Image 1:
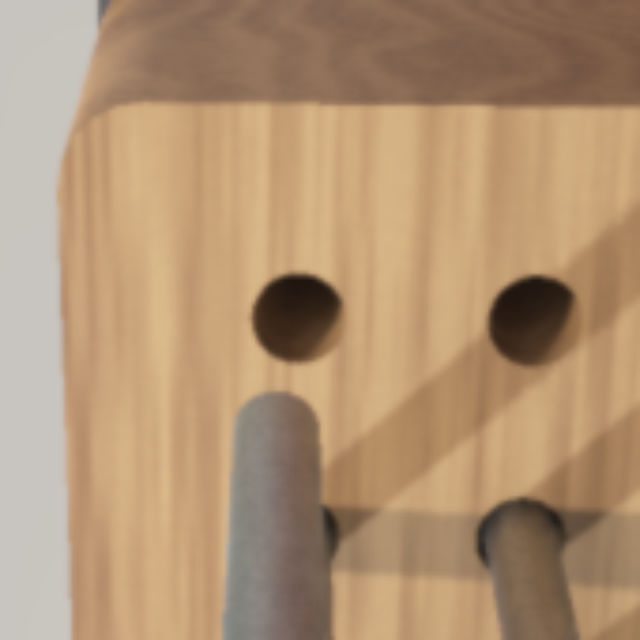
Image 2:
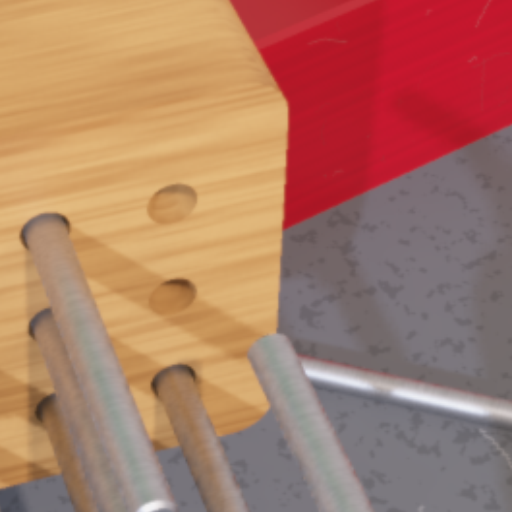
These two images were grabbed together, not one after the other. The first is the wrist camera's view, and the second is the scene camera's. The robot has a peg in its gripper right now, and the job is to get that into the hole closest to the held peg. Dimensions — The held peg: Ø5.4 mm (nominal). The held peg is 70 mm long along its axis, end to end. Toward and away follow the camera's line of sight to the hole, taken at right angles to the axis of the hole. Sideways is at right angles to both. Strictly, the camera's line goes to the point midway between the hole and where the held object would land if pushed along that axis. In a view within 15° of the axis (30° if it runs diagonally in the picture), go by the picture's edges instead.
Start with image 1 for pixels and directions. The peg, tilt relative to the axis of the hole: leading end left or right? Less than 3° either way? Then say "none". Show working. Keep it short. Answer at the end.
Leading end at (276, 429)
20 mm back along its center line: (275, 562)
If it were straight, that would be at (275, 562)
The difference has a component of 0.0 px left
At about 18.31 px/mm, that's 0.0 / 18.31 = 0.0 mm
Its back end leans asin(0.0 / 20) = 0° that way
Final answer: none

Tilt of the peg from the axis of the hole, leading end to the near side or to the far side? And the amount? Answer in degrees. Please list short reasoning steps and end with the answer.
Leading end at (276, 429)
20 mm back along its center line: (275, 562)
If it were straight, that would be at (275, 562)
The difference has a component of 0.0 px to the near side
At about 16.81 px/mm, that's 0.0 / 16.81 = 0.0 mm
Its back end leans asin(0.0 / 20) = 0° that way
Final answer: 0°

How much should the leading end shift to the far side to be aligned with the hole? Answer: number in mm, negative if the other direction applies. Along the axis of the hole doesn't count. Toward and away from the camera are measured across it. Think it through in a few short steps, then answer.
Image 1: leading end at (276, 429), hole at (298, 318)
Image 2: leading end at (267, 347), hole at (172, 204)
Let g be the gap along the axis, d the offset away from image 1's camera, and s the offset to the right in image 1
s ≈ -1.4 mm
In image 1 it looks 6.6 mm out along the axis: 0.32 g + 0.95 d + 0.01 s = 6.6
In image 2 it looks 20.1 mm out along the axis: 0.71 g - 0.21 d + 0.67 s = 20.1
Solving: g = 28.8 mm, d = -2.7 mm
Final answer: 2.7
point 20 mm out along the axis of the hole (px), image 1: (299, 419)
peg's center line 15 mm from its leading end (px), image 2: (312, 439)
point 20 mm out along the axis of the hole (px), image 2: (221, 309)
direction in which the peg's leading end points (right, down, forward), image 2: [-0.23, -0.70, 0.68]
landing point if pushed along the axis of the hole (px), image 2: (192, 191)
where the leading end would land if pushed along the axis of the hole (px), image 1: (278, 281)
